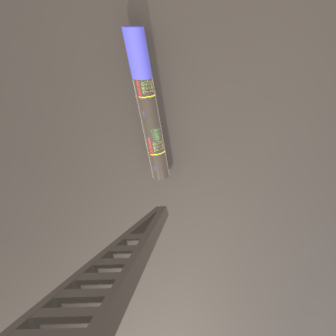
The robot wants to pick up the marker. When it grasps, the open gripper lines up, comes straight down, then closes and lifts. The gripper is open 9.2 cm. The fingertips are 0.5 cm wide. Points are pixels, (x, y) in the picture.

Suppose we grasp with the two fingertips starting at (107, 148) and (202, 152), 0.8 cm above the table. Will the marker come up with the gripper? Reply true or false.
true
